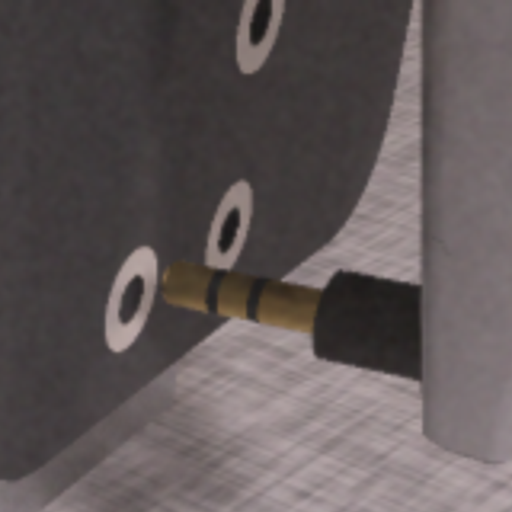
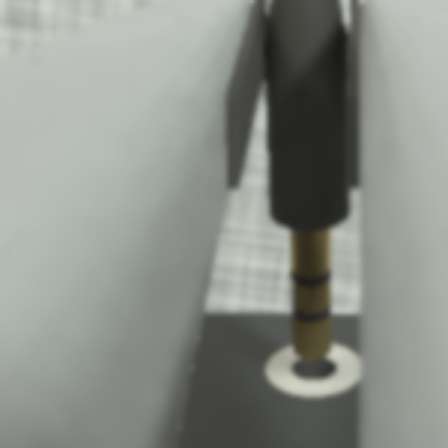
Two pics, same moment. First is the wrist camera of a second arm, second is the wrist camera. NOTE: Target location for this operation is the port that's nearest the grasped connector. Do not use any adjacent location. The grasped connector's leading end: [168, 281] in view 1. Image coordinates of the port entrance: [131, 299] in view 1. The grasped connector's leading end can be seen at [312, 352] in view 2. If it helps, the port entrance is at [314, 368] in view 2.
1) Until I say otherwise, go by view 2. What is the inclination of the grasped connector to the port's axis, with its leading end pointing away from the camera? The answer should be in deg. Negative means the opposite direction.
+4

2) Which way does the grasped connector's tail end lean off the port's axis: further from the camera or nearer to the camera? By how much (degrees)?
4 degrees nearer

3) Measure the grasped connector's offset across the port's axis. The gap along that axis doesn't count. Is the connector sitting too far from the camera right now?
No
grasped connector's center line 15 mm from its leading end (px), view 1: [342, 317]
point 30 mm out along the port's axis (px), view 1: [480, 404]
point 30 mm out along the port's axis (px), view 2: [311, 51]
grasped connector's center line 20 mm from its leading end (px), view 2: [308, 146]
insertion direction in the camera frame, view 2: [0.00, 0.96, 0.27]
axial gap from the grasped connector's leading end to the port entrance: 3.1 mm
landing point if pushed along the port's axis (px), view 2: [312, 384]
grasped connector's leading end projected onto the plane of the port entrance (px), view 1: [134, 271]

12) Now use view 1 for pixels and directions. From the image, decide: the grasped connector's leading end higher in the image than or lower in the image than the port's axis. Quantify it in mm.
2.2 mm higher

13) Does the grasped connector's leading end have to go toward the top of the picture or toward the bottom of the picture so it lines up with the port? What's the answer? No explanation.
down
